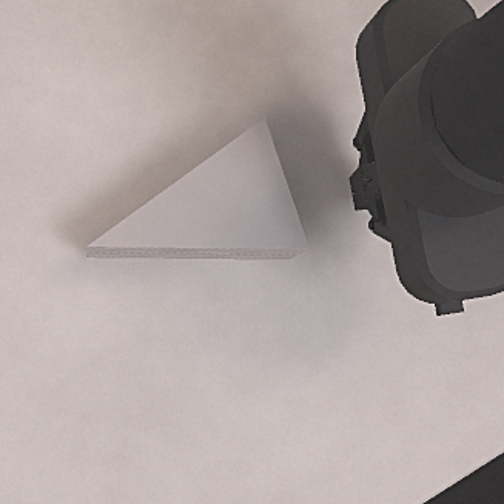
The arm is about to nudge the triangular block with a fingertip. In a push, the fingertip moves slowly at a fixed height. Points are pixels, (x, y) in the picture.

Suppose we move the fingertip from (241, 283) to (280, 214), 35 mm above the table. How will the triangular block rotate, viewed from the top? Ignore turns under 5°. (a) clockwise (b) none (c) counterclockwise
c
